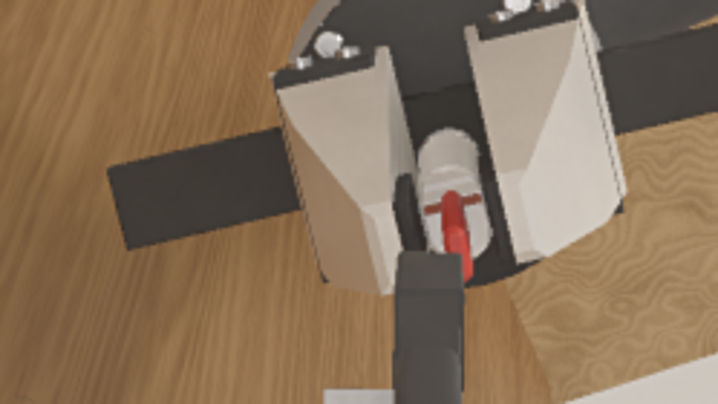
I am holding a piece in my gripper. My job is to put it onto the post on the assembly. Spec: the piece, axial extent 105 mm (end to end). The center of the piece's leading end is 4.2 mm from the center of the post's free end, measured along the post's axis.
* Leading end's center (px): (429, 300)
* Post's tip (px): (457, 255)
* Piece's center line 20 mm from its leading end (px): (428, 340)
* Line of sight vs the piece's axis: 12°
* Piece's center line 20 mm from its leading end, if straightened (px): (428, 340)
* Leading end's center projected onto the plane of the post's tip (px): (429, 292)
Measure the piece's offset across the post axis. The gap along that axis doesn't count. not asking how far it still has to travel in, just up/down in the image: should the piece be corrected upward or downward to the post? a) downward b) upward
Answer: b
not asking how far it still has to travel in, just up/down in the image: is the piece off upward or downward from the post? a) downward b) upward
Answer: a
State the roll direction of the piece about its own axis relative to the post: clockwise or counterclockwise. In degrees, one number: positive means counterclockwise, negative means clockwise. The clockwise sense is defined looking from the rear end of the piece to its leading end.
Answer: -14
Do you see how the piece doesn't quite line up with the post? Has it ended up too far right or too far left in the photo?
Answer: It's ended up too far left.
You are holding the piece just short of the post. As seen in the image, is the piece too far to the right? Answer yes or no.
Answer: No
